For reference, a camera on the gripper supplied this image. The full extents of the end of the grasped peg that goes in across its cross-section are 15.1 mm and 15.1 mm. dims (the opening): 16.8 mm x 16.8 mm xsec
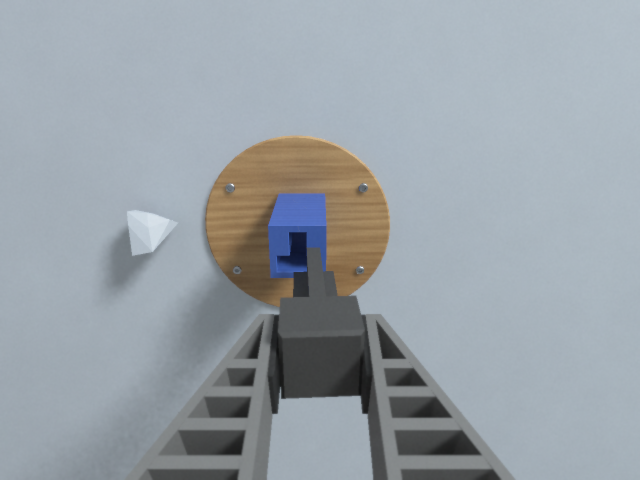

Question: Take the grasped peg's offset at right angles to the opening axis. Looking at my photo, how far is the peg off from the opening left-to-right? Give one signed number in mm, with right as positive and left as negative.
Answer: +6.3 mm
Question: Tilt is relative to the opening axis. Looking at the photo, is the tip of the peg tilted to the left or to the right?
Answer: To the left.
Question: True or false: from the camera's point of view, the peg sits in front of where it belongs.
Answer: False
